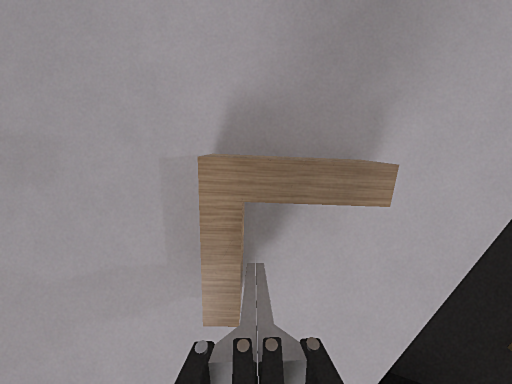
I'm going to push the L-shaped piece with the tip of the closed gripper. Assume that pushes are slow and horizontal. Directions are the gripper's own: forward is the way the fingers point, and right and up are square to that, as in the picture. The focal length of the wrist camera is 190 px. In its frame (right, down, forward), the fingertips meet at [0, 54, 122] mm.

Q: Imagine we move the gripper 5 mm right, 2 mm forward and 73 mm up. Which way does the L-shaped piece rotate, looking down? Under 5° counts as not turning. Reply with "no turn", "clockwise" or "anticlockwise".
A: no turn

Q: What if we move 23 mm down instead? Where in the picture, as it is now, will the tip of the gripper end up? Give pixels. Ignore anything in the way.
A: [256, 304]

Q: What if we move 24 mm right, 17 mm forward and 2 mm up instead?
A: [288, 256]

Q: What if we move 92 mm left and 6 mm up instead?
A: [110, 270]
